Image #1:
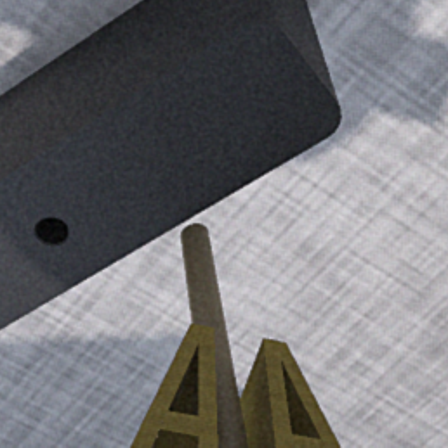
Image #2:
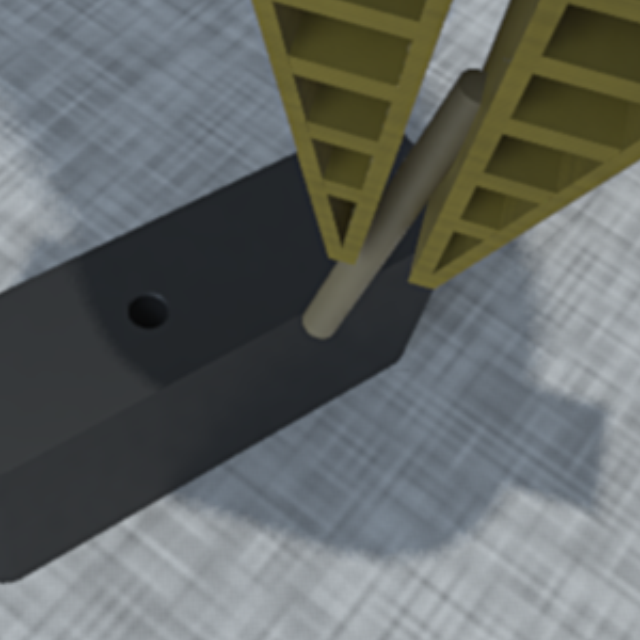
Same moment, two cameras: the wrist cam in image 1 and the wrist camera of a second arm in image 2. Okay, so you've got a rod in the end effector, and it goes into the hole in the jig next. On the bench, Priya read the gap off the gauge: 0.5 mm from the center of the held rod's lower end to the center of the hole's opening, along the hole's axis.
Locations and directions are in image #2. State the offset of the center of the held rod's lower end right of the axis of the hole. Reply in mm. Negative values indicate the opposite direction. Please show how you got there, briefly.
Tip at (319, 322), hole at (148, 310)
Gap along the axis ≈ 0.5 mm
Pushed straight in, it lands at (318, 324)
Its miss has a component of 169.8 px right
Scale that way ≈ 6.99 px/mm
Offset = 169.8 / 6.99 = 24.3 mm
=> 24.3

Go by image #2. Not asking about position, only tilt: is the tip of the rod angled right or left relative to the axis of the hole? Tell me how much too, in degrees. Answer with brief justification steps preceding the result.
Tip at (319, 322)
50 mm back along its center line: (473, 96)
If it were straight, that would be at (403, 74)
The difference has a component of 73.2 px right
At about 9.46 px/mm, that's 73.2 / 9.46 = 7.7 mm
Its tail end leans asin(7.7 / 50) = 9° that way, so its tip points left
=> Left, 9 deg

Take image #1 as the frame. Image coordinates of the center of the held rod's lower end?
(194, 234)

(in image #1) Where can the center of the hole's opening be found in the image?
(52, 231)

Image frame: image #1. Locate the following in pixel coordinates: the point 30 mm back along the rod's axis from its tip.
(222, 412)

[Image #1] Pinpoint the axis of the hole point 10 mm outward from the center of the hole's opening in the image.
(37, 278)

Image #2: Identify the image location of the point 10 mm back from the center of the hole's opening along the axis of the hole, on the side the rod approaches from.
(151, 271)

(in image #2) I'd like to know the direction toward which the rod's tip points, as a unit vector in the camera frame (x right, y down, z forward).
[-0.23, 0.47, 0.85]

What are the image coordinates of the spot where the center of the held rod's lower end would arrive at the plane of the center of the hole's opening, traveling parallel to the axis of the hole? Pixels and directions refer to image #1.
(194, 232)

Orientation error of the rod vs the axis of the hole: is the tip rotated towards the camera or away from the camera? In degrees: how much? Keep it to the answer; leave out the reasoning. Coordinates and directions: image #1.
0 deg

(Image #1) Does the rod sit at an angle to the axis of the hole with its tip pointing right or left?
Left

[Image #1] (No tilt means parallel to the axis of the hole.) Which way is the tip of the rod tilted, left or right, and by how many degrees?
Left, 9 degrees
